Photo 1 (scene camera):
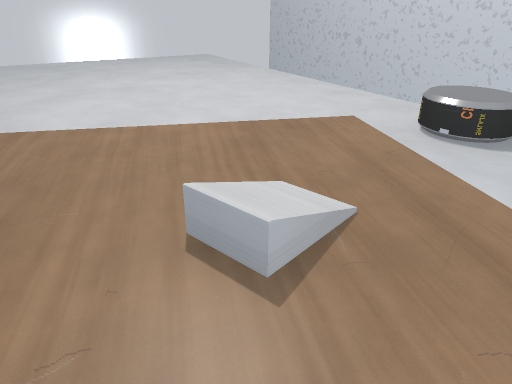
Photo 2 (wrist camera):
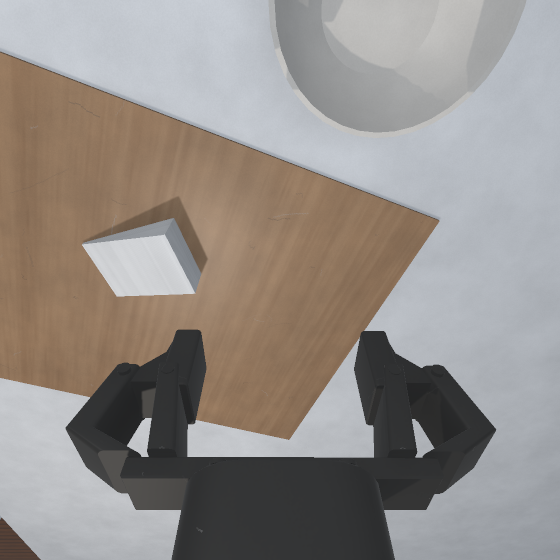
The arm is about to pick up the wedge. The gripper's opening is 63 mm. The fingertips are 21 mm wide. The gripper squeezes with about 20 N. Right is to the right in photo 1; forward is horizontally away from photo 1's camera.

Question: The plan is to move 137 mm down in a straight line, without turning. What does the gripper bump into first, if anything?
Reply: Nothing
